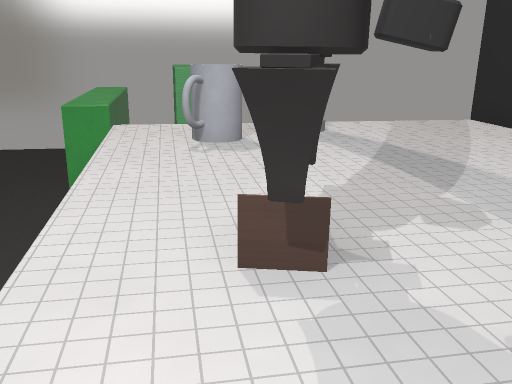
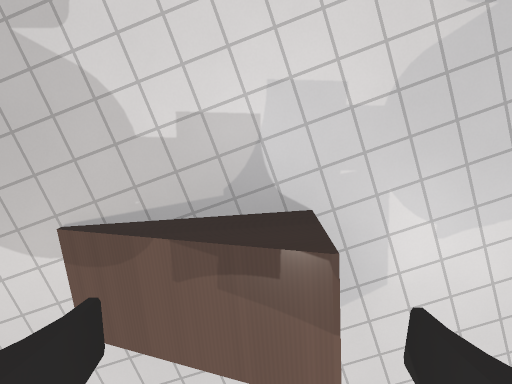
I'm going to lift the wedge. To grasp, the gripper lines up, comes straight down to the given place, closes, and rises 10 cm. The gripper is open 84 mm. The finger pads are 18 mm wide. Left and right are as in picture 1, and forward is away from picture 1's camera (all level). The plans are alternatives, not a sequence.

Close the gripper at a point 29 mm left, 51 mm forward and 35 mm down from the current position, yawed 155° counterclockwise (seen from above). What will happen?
It slips out of the fingers as they lift.

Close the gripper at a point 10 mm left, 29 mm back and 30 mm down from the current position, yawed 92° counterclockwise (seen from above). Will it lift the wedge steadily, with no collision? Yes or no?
Yes

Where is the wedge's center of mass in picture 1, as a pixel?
(284, 222)

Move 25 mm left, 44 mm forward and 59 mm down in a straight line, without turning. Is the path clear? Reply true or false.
false

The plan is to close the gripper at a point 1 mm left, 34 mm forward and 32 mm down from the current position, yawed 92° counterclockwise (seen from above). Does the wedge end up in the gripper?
Yes

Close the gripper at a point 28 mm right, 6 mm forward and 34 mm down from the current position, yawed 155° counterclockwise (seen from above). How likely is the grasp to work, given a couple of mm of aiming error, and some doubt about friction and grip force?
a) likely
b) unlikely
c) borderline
b

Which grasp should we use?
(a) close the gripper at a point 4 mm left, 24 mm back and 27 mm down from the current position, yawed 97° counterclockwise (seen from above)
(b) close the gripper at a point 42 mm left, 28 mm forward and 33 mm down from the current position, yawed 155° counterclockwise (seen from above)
(a)

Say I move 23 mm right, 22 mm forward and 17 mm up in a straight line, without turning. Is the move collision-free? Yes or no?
Yes

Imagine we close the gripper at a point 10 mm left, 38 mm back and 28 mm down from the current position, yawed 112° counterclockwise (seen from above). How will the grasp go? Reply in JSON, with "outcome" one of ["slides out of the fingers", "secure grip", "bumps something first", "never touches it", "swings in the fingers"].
{"outcome": "slides out of the fingers"}

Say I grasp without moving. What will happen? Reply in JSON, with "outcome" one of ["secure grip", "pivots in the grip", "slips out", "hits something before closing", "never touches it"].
{"outcome": "never touches it"}

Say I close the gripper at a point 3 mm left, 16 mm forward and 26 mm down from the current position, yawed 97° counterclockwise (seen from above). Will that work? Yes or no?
Yes

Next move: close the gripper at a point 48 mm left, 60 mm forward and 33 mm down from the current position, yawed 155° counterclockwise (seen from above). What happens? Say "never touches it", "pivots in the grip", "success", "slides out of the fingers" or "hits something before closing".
never touches it

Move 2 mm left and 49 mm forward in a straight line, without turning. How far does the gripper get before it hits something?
All the way

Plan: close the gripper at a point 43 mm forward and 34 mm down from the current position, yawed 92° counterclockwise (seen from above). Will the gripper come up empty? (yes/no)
no

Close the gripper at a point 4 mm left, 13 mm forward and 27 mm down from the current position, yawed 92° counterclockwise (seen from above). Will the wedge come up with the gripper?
Yes.
